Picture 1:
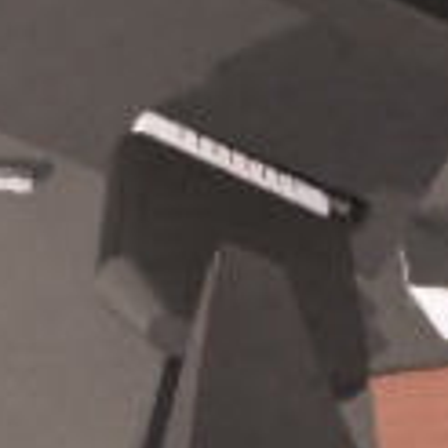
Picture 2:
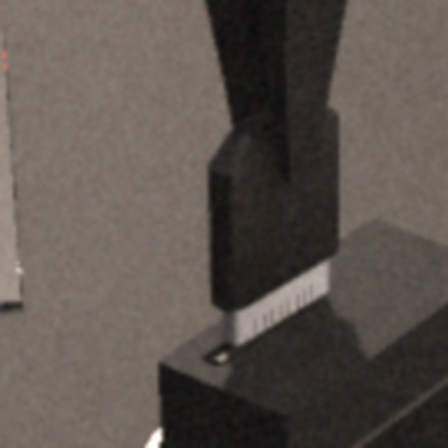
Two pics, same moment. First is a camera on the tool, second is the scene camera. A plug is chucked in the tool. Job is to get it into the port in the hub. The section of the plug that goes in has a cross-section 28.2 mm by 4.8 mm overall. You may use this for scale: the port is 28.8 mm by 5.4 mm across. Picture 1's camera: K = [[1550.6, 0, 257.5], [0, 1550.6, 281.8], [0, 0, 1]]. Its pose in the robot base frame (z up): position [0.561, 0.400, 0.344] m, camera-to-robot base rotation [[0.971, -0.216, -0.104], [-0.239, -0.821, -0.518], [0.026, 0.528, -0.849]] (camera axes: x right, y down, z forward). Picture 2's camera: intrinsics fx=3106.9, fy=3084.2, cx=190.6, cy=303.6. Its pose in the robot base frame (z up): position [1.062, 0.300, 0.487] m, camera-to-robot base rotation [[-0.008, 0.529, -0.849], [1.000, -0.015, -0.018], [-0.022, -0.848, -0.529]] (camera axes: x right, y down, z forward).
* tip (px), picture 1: (230, 167)
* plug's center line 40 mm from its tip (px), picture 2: (274, 138)
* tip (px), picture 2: (275, 314)
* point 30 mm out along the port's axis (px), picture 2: (252, 202)
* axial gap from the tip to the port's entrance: 1.0 mm
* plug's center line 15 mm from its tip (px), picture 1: (232, 222)
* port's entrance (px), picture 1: (275, 182)
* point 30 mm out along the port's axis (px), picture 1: (284, 301)
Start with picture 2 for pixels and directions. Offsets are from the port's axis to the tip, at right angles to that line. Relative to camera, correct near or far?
Near
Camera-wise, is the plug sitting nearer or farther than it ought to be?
farther
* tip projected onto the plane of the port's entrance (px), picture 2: (275, 318)
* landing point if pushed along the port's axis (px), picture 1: (230, 163)
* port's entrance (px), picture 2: (254, 332)
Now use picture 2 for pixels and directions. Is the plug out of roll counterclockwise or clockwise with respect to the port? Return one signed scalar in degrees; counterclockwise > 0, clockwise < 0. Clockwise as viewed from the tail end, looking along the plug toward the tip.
-3
